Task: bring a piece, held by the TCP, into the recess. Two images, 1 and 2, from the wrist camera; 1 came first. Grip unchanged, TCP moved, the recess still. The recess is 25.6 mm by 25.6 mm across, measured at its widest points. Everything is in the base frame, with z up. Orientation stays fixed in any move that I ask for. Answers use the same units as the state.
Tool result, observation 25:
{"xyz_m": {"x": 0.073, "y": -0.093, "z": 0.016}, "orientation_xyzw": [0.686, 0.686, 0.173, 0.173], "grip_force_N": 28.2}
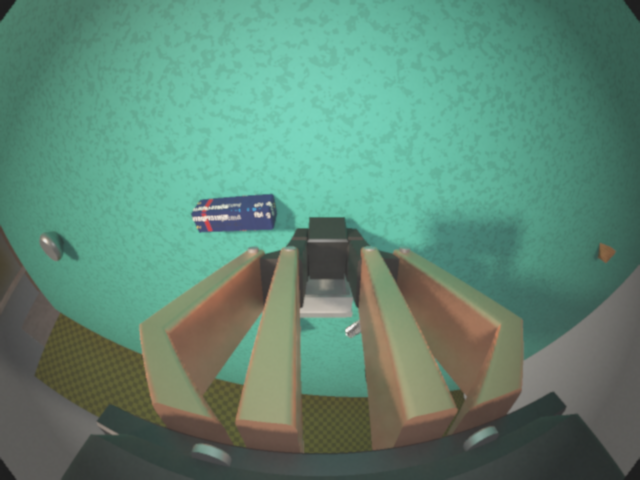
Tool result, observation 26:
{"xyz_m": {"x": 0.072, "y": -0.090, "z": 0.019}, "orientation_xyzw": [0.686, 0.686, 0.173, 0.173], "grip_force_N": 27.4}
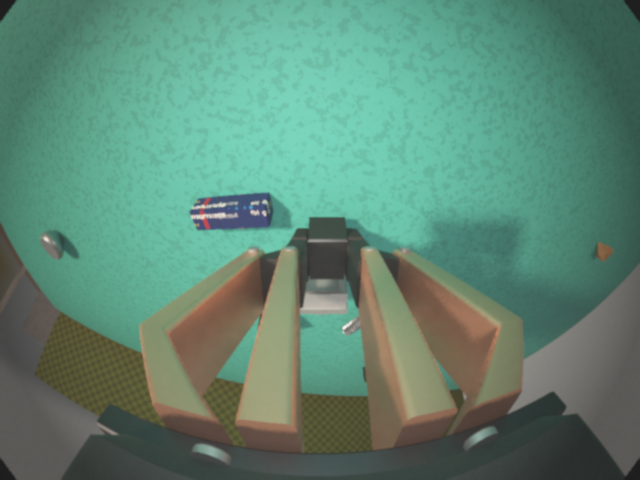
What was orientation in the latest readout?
[0.686, 0.686, 0.173, 0.173]
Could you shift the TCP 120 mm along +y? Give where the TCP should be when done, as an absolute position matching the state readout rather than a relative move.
{"x": 0.072, "y": 0.030, "z": 0.019}
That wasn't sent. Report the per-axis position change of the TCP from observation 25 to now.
{"x": -0.001, "y": 0.003, "z": 0.003}
